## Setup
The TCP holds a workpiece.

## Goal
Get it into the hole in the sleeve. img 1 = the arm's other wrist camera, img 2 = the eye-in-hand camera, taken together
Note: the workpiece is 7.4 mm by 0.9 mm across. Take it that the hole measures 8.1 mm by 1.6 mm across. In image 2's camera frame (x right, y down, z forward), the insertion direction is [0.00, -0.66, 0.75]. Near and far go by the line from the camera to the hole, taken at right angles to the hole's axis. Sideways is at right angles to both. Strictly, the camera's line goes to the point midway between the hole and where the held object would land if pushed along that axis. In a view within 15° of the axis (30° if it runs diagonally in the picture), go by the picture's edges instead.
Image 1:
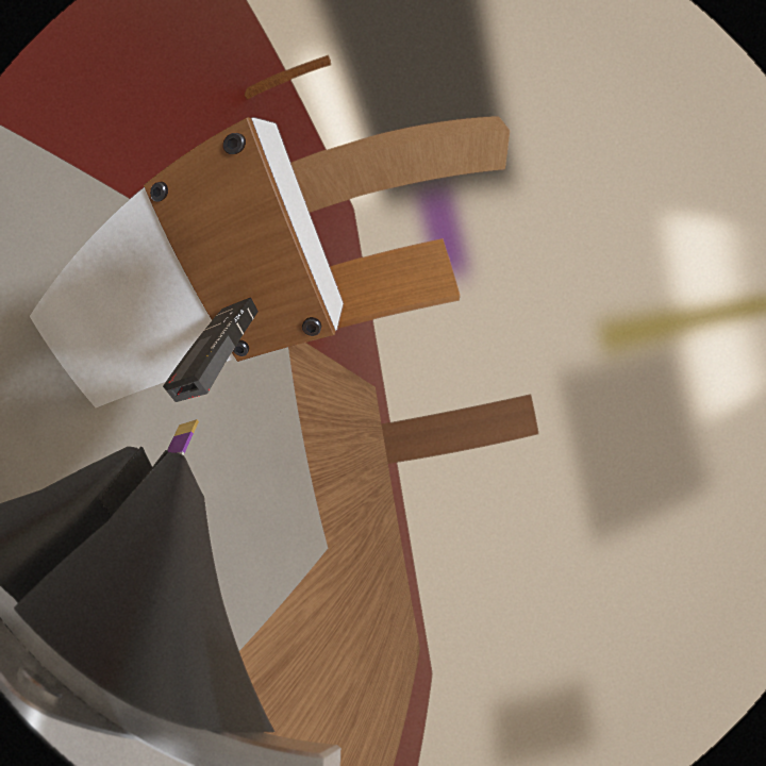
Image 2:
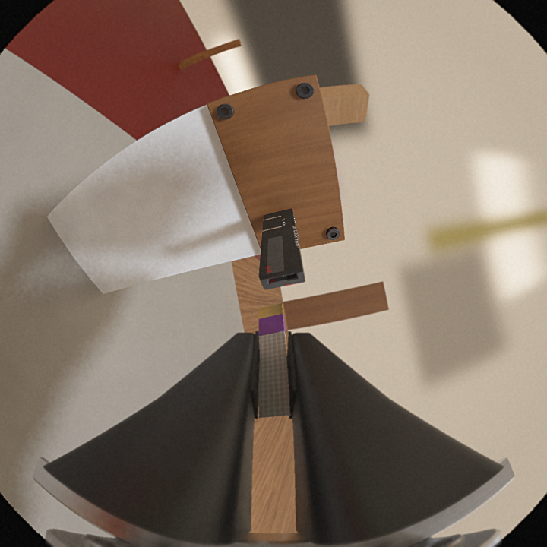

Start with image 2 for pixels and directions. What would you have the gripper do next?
Roll the workpiece 3 deg clockwise, as seen from its tail end. Move the workpiece 3 mm to the right and 10 mm toward the viewer. Then slide it straight in.
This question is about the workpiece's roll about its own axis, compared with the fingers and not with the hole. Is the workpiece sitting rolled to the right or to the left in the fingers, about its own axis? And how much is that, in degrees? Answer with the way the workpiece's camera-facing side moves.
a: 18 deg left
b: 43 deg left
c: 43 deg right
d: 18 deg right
a
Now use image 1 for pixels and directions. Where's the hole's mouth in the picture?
[184, 389]
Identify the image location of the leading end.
[188, 423]
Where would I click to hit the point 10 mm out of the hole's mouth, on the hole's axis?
[165, 421]
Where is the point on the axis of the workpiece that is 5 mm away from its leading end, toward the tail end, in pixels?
[181, 438]
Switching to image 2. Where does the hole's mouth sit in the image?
[282, 279]
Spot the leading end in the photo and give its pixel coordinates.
[270, 306]
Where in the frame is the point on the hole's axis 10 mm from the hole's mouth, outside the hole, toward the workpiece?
[283, 307]
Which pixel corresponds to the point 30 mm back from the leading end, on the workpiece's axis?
[274, 404]
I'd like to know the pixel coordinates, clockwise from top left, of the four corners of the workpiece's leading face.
[258, 308], [282, 303], [282, 304], [259, 310]
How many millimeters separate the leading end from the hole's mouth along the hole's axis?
1 mm
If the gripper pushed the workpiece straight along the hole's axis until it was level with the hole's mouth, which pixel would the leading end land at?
[270, 303]
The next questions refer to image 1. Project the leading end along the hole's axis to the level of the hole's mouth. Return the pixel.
[190, 419]
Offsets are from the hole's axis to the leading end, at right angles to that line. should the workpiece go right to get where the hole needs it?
no
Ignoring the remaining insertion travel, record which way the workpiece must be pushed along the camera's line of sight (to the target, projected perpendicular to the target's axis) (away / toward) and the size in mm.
Toward, 10 mm
